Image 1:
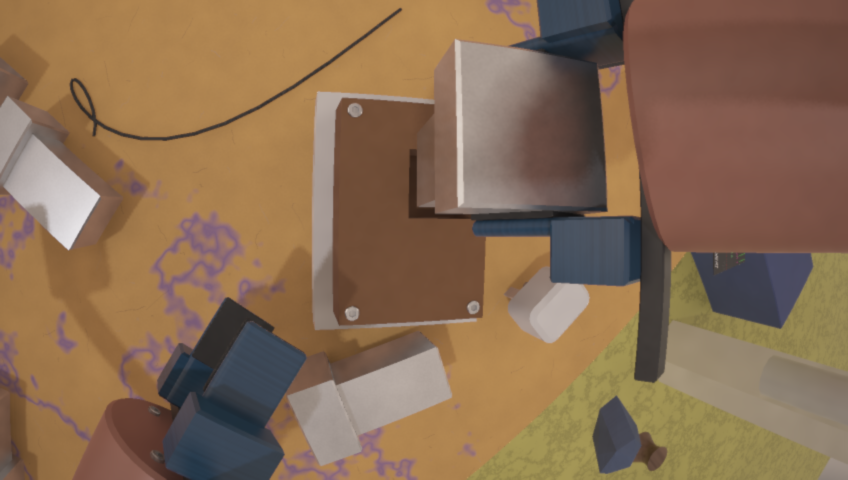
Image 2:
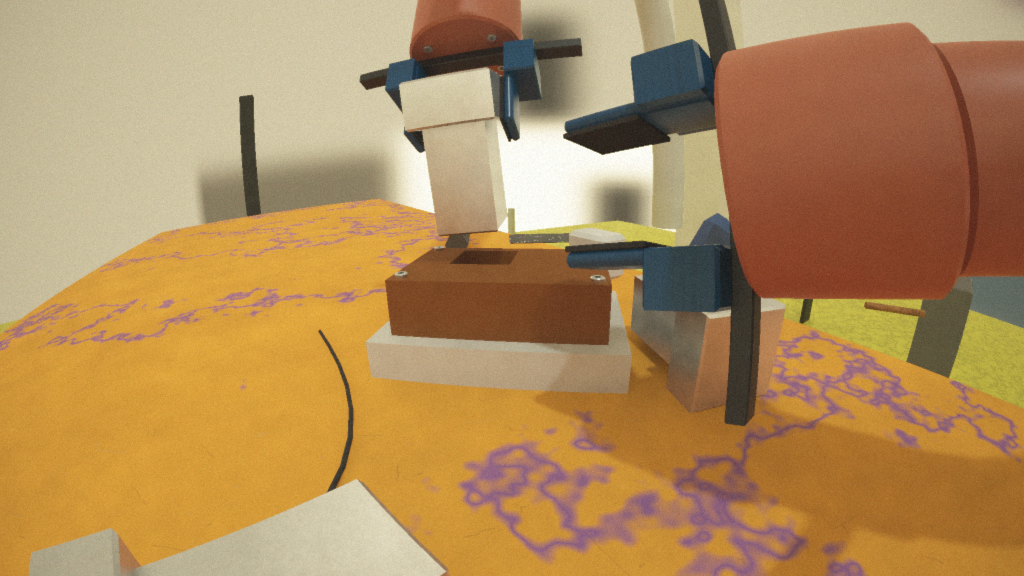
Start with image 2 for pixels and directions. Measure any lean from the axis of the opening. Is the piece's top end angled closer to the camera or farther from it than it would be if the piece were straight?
It's angled closer to the camera.
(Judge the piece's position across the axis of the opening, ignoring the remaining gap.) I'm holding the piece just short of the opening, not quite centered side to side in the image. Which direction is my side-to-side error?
Leftward.
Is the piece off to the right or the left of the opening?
It's off to the left.
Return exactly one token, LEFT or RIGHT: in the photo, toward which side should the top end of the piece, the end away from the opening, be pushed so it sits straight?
RIGHT
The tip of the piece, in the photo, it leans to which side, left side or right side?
right
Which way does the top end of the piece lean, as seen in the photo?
Left
